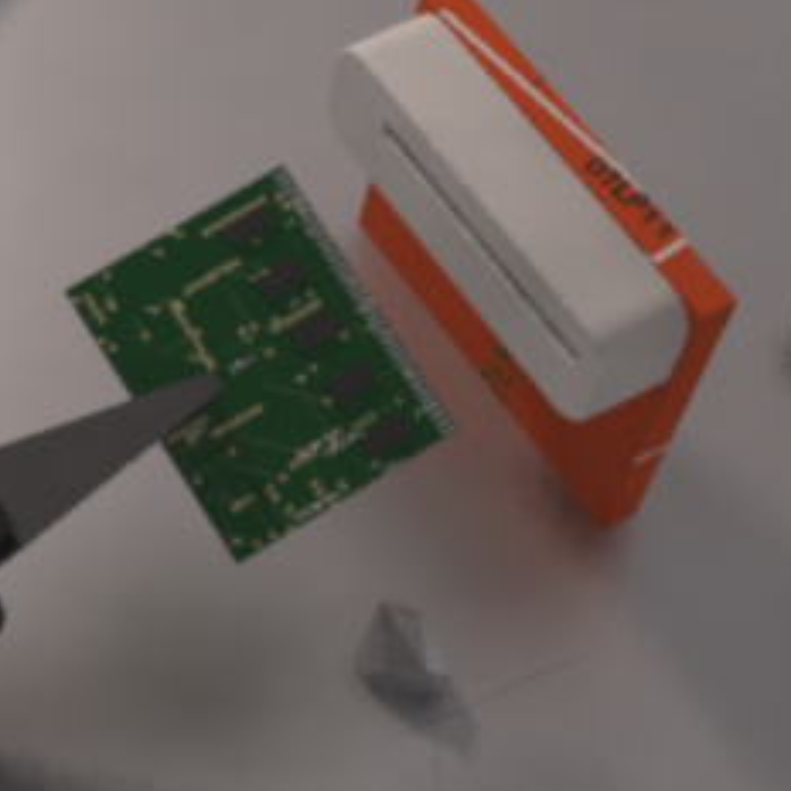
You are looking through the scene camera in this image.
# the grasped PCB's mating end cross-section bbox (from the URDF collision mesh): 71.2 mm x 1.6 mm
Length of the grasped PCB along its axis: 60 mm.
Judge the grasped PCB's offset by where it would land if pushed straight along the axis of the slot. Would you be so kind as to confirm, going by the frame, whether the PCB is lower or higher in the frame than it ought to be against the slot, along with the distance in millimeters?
Lower, 1 mm
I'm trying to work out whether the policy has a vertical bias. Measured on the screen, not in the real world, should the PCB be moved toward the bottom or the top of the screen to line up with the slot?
Top
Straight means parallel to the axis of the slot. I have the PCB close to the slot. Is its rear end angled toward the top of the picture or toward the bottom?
Bottom
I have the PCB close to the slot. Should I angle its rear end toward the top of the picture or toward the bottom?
Top
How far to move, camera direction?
3 mm toward the camera.
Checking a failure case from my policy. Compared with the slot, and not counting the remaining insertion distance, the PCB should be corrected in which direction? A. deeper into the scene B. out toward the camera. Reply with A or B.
B
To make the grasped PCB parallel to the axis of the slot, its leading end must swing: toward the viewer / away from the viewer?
Away
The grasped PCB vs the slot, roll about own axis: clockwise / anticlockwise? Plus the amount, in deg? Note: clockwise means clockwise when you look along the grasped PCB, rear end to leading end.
Clockwise, 20°
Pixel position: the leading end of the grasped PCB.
[369, 296]
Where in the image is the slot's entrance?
[476, 240]
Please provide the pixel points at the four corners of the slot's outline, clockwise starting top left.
[385, 123], [576, 355], [573, 363], [382, 132]
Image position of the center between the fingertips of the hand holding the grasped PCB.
[208, 387]
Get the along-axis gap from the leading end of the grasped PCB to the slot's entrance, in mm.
28 mm
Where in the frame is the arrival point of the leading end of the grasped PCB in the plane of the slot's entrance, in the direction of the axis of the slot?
[473, 248]
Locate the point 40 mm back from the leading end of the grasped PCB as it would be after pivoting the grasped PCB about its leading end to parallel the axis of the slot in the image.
[218, 365]
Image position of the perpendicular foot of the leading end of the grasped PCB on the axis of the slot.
[372, 288]
